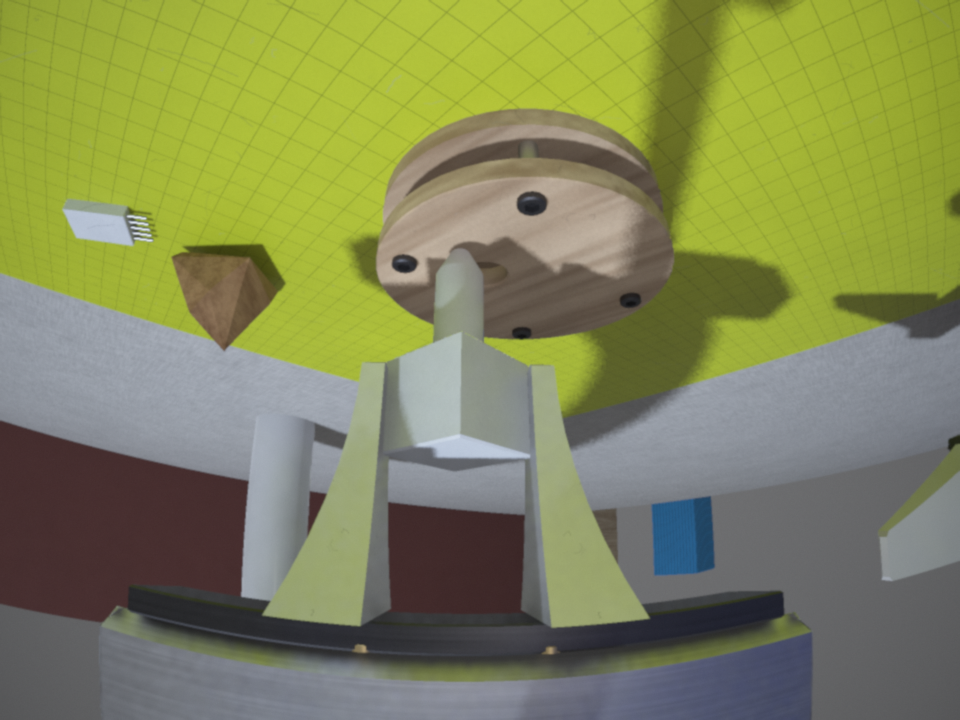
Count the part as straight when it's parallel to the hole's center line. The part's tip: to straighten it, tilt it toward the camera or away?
Toward, by 2°.

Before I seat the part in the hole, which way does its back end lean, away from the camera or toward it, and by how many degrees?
Toward the camera, by 2 degrees.

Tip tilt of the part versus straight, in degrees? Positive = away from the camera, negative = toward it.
+2°

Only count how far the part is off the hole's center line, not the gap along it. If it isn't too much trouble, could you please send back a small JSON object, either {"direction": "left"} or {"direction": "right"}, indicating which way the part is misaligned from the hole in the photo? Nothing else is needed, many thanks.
{"direction": "left"}

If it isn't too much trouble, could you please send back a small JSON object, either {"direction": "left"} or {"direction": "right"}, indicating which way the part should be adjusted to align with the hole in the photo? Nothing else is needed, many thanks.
{"direction": "right"}

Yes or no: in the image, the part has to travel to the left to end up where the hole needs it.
No

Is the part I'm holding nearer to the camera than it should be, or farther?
It's nearer than it should be.

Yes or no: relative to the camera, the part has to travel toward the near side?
No
